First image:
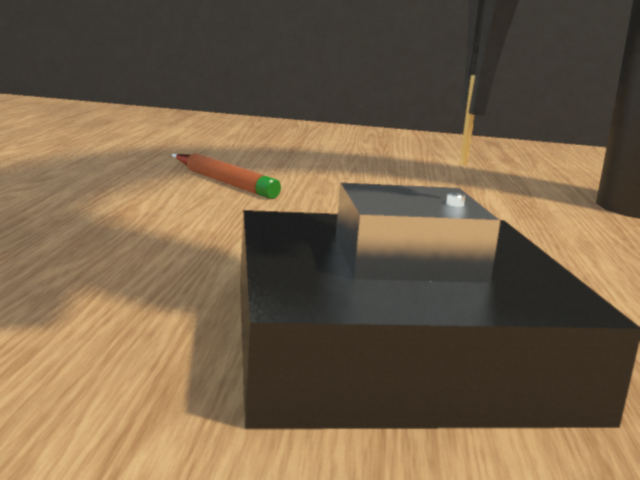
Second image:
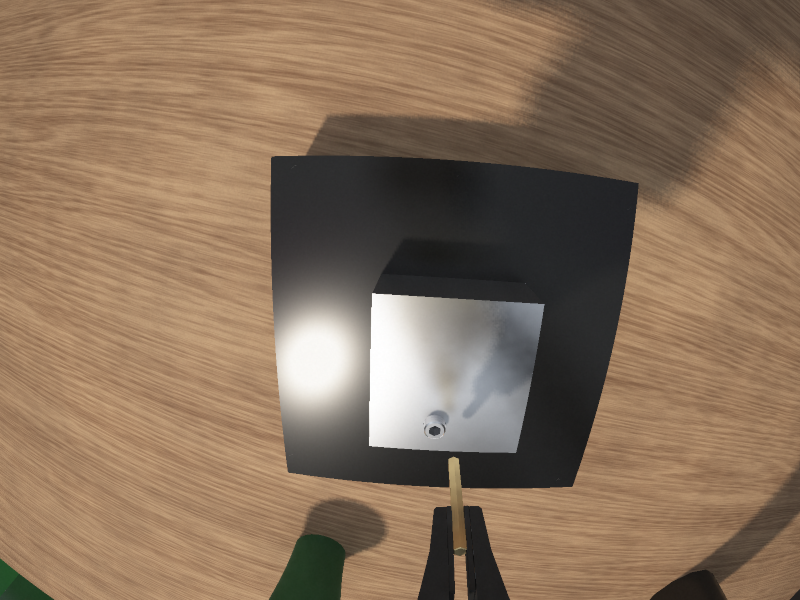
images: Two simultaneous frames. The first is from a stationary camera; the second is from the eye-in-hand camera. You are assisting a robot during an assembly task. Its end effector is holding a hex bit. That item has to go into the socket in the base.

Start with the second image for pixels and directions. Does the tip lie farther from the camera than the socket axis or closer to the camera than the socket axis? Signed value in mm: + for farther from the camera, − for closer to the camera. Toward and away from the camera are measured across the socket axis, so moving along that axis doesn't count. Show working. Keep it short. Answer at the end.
The second image: tip at (453, 460), socket at (434, 431)
The first image: tip at (463, 164), socket at (456, 194)
Let g be the gap along the axis, d the offset away from the second image's camera, and s the offset to the right in the second image
s ≈ 4.5 mm
In the second image it looks 8.0 mm out along the axis: 0.57 g + 0.82 d - 0.03 s = 8.0
In the first image it looks 10.3 mm out along the axis: 0.97 g + 0.1 d + 0.2 s = 10.3
Solving: g = 9.3 mm, d = 3.4 mm
So: 3.4
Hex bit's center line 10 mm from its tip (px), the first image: (467, 136)
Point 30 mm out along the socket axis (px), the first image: (468, 106)
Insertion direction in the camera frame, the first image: [-0.08, 0.95, 0.30]
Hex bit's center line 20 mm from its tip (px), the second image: (457, 516)
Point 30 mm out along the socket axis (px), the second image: (436, 509)
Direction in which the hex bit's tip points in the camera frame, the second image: [0.06, -0.29, 0.96]
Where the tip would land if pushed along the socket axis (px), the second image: (451, 439)
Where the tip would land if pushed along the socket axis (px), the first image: (459, 190)
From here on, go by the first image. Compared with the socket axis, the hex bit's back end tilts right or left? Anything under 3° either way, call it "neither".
neither
